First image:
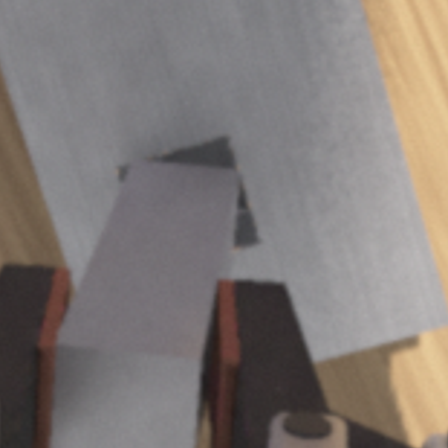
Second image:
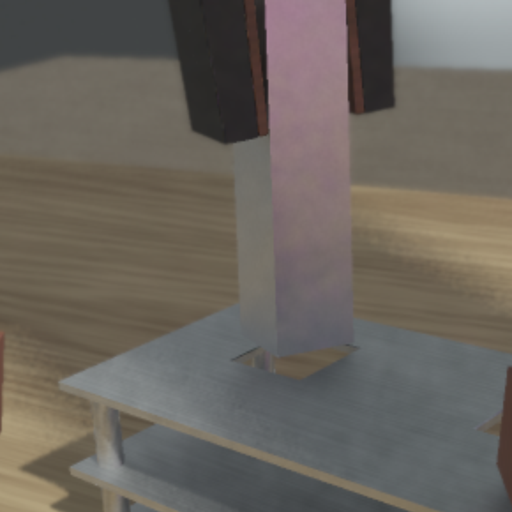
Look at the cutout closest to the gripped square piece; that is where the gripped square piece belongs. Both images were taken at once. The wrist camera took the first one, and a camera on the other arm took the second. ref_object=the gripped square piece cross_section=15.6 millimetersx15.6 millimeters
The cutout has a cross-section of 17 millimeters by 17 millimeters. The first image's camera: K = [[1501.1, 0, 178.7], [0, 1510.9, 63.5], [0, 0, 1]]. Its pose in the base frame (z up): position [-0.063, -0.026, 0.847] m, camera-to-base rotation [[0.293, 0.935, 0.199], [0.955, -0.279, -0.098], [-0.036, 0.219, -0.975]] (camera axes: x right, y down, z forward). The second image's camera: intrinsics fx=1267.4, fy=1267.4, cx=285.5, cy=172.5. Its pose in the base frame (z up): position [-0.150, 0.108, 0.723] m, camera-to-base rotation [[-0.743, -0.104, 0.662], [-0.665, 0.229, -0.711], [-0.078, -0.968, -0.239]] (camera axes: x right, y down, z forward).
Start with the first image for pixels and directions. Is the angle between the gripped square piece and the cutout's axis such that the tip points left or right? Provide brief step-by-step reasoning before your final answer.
Tip at (182, 215)
50 mm back along its center line: (139, 361)
If it were straight, that would be at (168, 353)
The difference has a component of 27.8 px left
At about 8.68 px/mm, that's 27.8 / 8.68 = 3.2 mm
Its tail end leans asin(3.2 / 50) = 4° that way, so its tip points right
=> right
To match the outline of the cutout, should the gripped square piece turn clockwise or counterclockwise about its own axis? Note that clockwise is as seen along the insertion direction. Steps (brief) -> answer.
Across its tip, its midline runs from (130, 209) to (235, 220)
Matched to the cutout, that would run from (132, 228) to (233, 202)
So it's rolled about 21° clockwise
=> counterclockwise
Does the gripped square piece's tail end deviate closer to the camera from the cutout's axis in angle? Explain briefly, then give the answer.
Tip at (182, 215)
50 mm back along its center line: (139, 361)
If it were straight, that would be at (168, 353)
The difference has a component of 11.3 px farther from the camera
At about 8.14 px/mm, that's 11.3 / 8.14 = 1.4 mm
Its tail end leans asin(1.4 / 50) = 2° that way, so its tip points closer to the camera
=> no
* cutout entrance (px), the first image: (188, 205)
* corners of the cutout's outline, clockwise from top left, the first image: (117, 168), (227, 136), (259, 242), (151, 272)
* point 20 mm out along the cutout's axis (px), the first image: (184, 251)
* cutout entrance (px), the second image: (295, 354)
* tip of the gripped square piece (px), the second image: (296, 338)
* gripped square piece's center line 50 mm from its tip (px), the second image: (287, 71)
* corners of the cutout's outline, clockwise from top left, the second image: (231, 360), (291, 331), (359, 347), (299, 379)
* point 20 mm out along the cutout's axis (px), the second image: (287, 251)
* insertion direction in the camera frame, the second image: [0.08, 0.97, 0.24]
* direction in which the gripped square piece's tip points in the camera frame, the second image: [0.03, 0.98, 0.19]
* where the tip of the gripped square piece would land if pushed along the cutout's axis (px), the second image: (297, 351)
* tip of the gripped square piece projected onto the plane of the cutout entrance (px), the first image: (183, 209)
